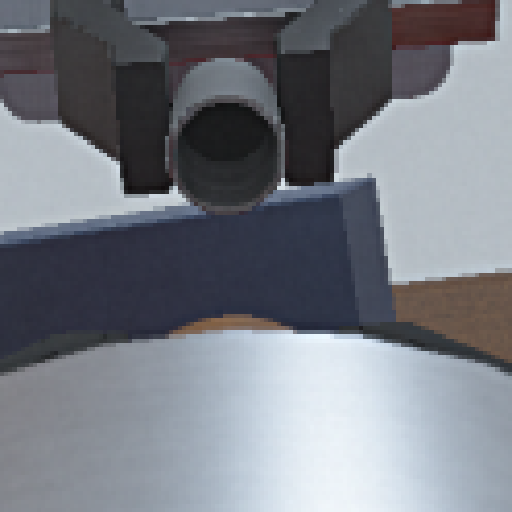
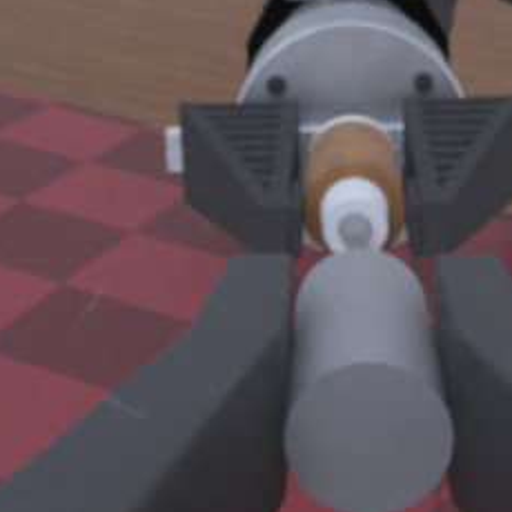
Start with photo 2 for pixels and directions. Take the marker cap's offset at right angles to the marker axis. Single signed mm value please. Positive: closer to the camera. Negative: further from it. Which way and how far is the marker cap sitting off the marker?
8.3

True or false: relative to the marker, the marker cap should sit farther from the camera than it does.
True

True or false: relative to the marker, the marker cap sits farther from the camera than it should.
False
